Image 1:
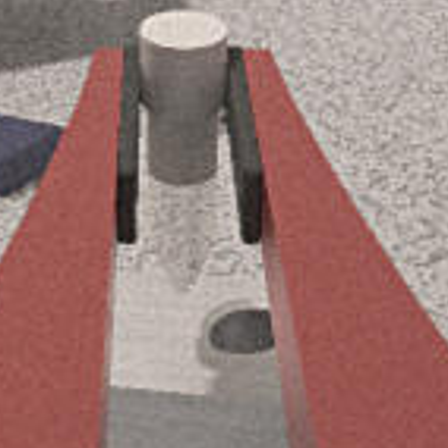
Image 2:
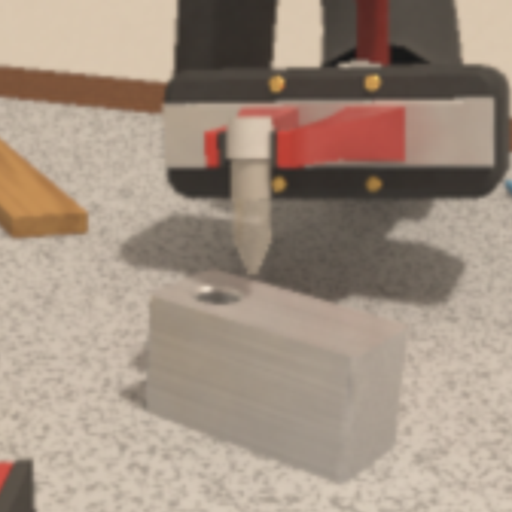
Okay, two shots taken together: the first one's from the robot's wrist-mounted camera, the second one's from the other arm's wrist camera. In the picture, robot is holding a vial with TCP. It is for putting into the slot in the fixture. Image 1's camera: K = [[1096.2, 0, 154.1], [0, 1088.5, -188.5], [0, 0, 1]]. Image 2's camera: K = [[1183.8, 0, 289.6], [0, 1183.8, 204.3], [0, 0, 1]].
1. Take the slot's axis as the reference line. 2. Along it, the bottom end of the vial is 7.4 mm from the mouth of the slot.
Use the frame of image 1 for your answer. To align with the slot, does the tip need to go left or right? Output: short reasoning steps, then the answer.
Tip at (181, 289), slot at (249, 324)
Gap along the axis ≈ 7.4 mm
Pushed straight in, it lands at (187, 335)
Its miss has a component of 62.6 px left
Scale that way ≈ 6.68 px/mm
Offset = 62.6 / 6.68 = 9.4 mm
Final answer: Right
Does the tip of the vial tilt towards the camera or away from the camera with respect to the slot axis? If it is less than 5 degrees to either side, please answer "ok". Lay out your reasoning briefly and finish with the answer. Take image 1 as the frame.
If it were straight, the vial would be seen about 61° from end-on
It's seen about 52° from end-on
Its upper end leans 61 - 52 = 9° towards the camera, so its tip points away from the camera
Final answer: Away
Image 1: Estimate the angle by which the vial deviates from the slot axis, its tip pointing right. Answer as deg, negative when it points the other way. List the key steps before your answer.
Tip at (181, 289)
30 mm back along its center line: (182, 107)
If it were straight, that would be at (155, 96)
The difference has a component of 26.2 px right
At about 6.95 px/mm, that's 26.2 / 6.95 = 3.8 mm
Its upper end leans asin(3.8 / 30) = 7° that way, so its tip points left
Final answer: -7
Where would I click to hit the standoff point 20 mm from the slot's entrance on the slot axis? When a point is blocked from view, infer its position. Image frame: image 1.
(233, 198)
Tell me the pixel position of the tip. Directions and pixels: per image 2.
(252, 273)
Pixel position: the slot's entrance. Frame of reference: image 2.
(217, 294)
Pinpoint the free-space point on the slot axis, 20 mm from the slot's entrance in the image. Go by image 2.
(221, 225)
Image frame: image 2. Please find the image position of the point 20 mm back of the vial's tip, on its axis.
(251, 199)
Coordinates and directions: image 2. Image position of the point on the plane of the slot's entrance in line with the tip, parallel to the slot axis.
(250, 298)
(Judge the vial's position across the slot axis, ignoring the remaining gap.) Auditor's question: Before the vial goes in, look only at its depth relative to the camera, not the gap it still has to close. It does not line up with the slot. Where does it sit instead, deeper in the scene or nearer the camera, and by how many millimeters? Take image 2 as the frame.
Nearer the camera, 1.3 mm
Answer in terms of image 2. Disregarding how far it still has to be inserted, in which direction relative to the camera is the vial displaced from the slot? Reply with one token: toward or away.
toward
